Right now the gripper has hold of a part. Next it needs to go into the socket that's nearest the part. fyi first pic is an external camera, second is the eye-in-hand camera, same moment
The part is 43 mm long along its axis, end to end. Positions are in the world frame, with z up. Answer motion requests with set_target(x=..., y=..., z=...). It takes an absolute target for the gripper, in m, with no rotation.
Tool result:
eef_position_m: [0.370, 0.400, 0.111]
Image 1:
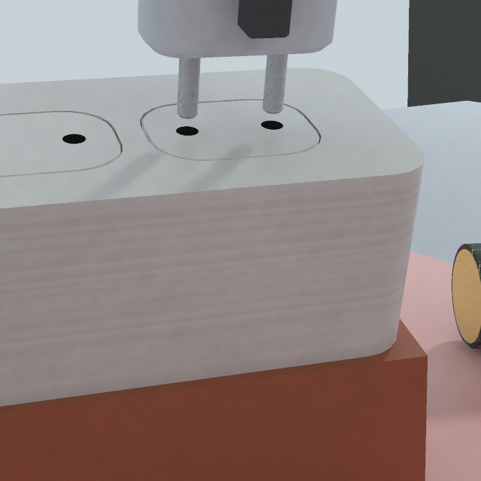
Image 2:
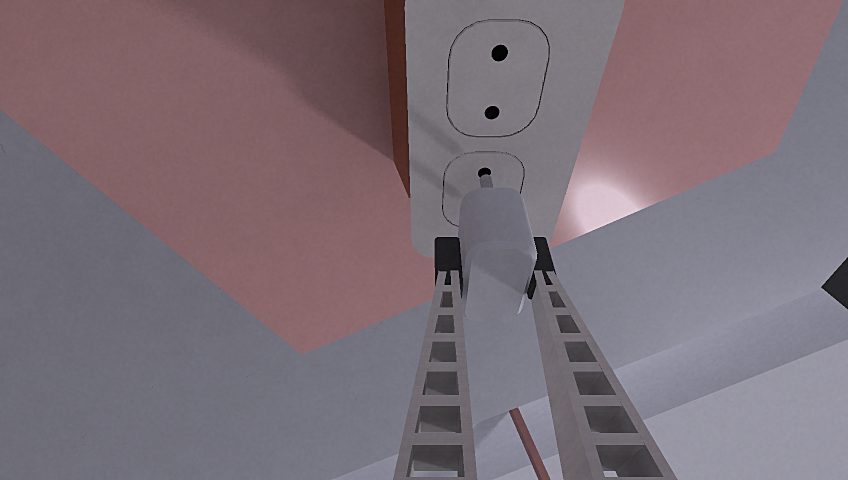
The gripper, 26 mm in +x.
set_target(x=0.396, y=0.400, z=0.111)
